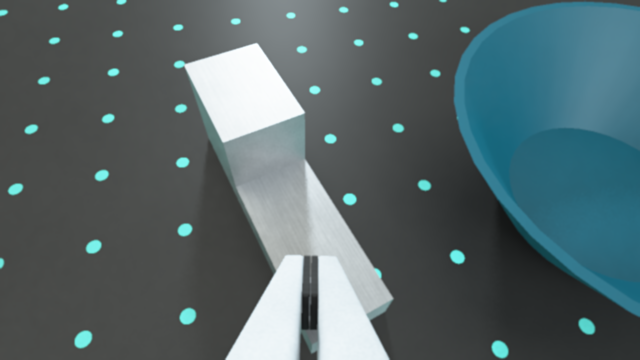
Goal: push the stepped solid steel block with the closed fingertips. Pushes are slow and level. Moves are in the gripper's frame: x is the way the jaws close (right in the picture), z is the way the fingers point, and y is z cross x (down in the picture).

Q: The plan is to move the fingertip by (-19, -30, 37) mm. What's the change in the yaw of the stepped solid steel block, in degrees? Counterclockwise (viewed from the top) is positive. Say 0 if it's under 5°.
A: 0

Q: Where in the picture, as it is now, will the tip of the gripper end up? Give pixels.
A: (264, 149)

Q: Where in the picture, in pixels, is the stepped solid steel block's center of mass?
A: (268, 167)

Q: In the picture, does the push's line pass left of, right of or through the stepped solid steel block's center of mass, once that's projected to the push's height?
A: Through it

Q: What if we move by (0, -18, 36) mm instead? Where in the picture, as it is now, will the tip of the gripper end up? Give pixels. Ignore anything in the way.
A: (312, 181)

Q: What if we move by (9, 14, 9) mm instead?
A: (334, 293)

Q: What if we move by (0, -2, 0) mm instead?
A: (310, 263)

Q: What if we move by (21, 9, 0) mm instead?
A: (374, 296)

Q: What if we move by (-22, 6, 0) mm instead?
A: (241, 286)
